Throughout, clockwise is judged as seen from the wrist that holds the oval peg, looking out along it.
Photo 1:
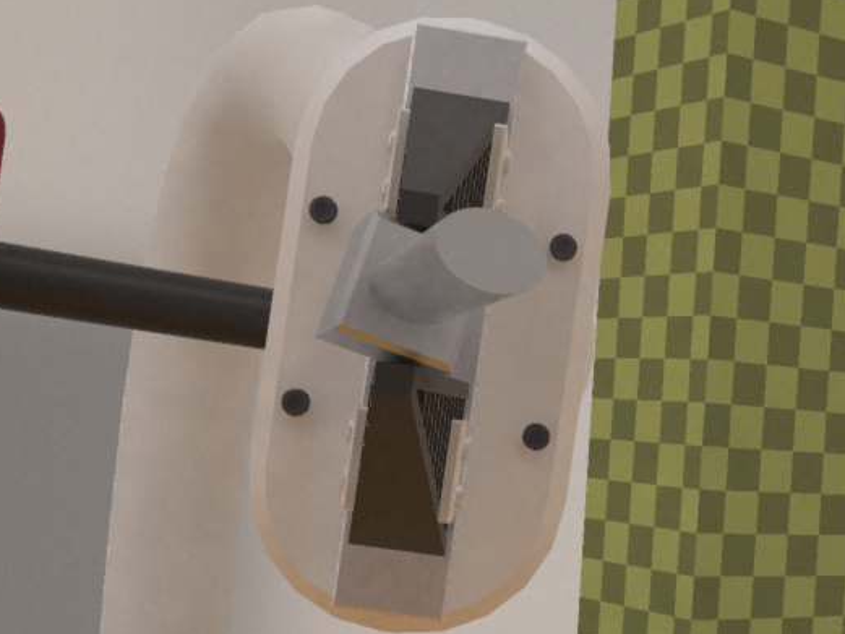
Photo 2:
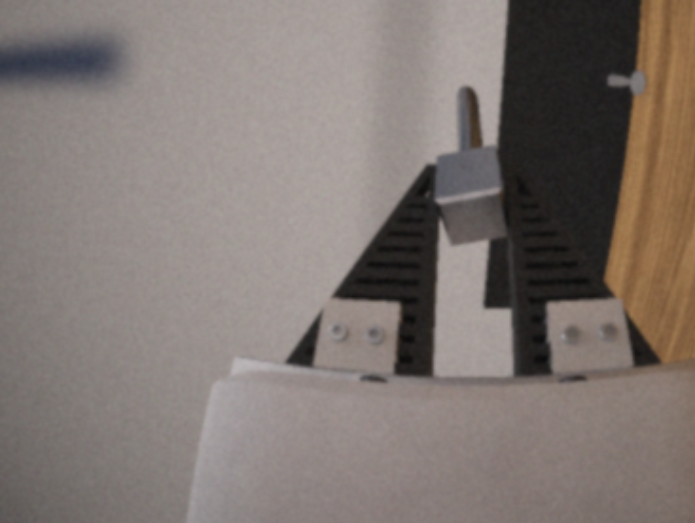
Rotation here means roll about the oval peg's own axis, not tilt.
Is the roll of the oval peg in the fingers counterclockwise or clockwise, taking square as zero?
counterclockwise
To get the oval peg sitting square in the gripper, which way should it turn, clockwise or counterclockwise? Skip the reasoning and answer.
clockwise
